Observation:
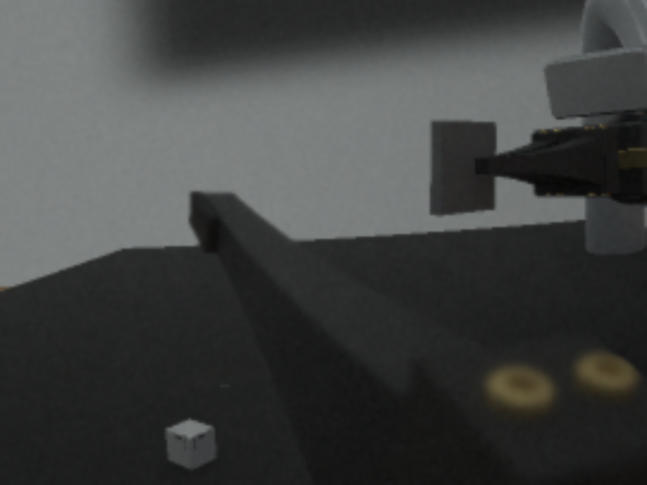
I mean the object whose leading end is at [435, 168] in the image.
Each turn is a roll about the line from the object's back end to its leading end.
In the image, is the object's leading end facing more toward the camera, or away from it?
Toward
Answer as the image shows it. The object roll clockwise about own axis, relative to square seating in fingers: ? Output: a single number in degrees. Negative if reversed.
4
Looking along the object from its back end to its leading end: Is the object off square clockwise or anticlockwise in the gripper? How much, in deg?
Anticlockwise, 4 degrees
